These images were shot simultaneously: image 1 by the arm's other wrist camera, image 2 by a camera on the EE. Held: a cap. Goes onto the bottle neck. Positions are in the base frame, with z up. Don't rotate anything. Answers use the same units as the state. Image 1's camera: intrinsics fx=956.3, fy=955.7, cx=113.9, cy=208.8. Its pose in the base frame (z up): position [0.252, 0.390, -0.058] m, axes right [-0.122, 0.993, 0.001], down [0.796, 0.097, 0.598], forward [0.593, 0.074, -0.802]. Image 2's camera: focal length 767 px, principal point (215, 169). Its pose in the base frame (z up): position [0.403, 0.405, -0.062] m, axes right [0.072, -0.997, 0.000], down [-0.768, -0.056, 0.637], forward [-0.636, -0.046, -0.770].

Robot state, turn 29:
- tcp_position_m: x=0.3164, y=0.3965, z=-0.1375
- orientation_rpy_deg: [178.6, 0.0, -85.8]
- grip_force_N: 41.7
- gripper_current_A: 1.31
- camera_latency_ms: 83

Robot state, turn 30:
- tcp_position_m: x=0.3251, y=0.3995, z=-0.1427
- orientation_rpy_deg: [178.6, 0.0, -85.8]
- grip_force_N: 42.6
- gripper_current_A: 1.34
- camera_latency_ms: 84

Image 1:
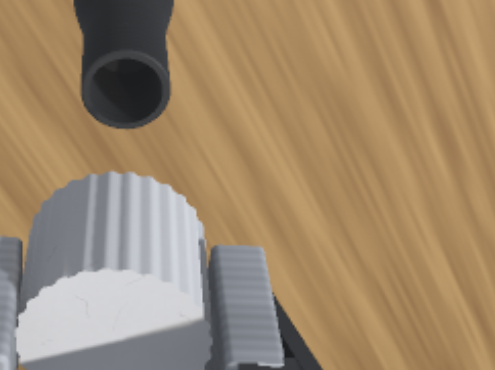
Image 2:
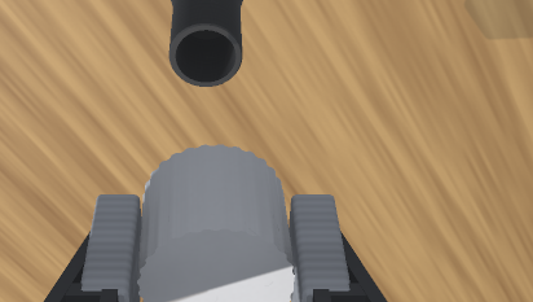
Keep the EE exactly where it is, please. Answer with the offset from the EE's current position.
x=0.0000, y=0.0000, z=0.0000
